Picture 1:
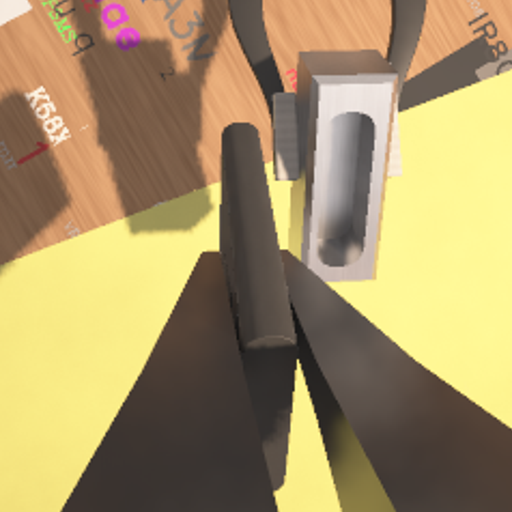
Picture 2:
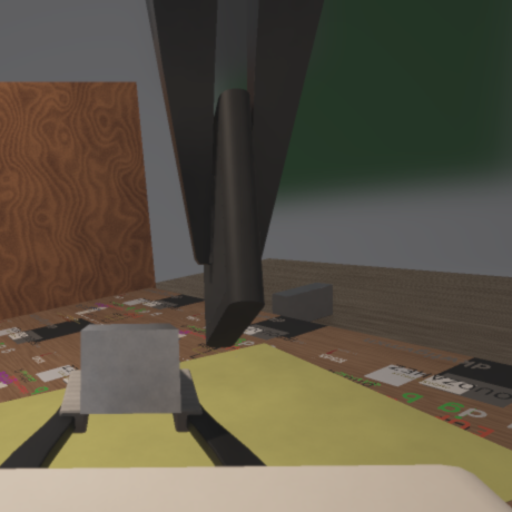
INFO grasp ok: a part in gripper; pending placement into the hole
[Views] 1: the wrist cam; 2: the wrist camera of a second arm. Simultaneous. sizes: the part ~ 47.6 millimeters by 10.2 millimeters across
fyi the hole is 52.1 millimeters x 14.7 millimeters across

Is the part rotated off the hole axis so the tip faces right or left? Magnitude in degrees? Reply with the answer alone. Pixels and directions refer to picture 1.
Right, 4 degrees
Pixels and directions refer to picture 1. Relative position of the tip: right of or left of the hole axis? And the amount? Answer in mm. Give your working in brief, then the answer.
Tip at (238, 193), hole at (345, 192)
Gap along the axis ≈ 4.2 mm
Pushed straight in, it lands at (236, 186)
Its miss has a component of 100.2 px left
Scale that way ≈ 3.43 px/mm
Offset = 100.2 / 3.43 = 29.2 mm
Final answer: Left, 29.2 mm
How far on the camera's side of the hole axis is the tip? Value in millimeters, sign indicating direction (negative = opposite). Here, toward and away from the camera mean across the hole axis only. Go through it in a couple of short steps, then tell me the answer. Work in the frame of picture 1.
Picture 1: tip at (238, 193), hole at (345, 192)
Picture 2: tip at (231, 328), hole at (131, 344)
Let g be the gap along the axis, d the offset away from picture 1's camera, and s the offset to the right in picture 1
s ≈ -29.2 mm
In picture 1 it looks -12.3 mm out along the axis: 0.55 g + 0.83 d + 0.1 s = -12.3
In picture 2 it looks 4.6 mm out along the axis: 0.99 g - 0.14 d + 0.05 s = 4.6
Solving: g = 4.1 mm, d = -14.0 mm
Final answer: 14.0
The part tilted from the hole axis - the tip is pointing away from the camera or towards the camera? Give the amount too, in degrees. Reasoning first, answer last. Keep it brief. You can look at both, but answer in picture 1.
If it were straight, the part would be seen about 31° from end-on
It's seen about 38° from end-on
Its back end leans 38 - 31 = 7° away from the camera, so its tip points towards the camera
Final answer: Towards, 7 degrees
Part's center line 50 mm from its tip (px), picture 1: (254, 331)
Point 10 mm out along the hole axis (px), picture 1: (353, 211)
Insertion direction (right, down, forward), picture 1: [-0.08, -0.38, 0.92]
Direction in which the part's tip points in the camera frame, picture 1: [-0.05, -0.49, 0.87]
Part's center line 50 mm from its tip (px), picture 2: (224, 193)
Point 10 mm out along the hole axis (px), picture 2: (131, 314)
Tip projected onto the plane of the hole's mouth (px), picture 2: (232, 340)
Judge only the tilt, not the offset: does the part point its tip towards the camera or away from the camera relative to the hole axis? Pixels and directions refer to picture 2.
Towards
